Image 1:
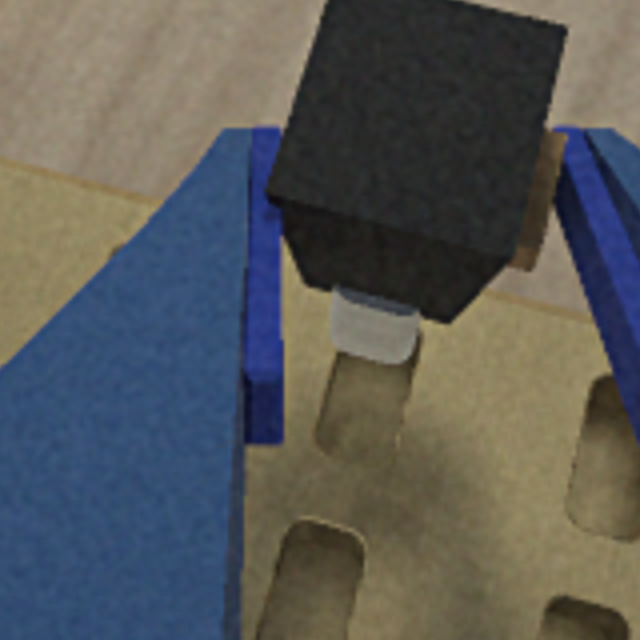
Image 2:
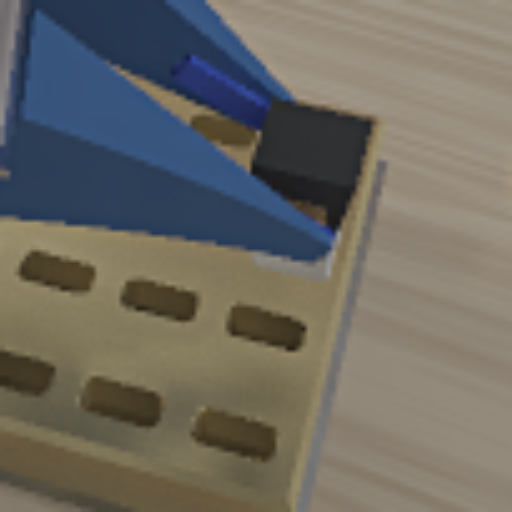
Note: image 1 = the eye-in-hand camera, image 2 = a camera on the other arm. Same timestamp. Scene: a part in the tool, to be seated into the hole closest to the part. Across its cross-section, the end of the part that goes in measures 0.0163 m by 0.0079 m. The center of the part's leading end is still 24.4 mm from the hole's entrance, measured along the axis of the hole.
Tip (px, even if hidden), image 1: (387, 279)
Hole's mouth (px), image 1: (369, 384)
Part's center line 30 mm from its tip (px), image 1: (415, 136)
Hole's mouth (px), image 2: (265, 326)
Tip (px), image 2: (291, 259)
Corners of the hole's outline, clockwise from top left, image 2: (232, 301), (307, 321), (299, 352), (222, 332)
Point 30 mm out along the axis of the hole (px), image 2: (280, 240)
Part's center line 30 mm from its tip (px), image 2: (310, 159)
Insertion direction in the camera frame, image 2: [-0.02, 0.67, 0.74]
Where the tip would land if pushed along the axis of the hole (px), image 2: (278, 328)
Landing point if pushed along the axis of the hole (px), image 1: (372, 360)

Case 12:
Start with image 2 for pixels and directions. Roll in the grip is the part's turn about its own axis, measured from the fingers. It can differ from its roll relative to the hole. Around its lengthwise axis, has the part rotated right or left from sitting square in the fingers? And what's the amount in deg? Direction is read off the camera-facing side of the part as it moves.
Left, 16°

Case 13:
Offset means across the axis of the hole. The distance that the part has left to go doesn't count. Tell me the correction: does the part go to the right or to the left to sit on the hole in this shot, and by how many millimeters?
To the left, 3 millimeters

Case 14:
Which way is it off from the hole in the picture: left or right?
Right
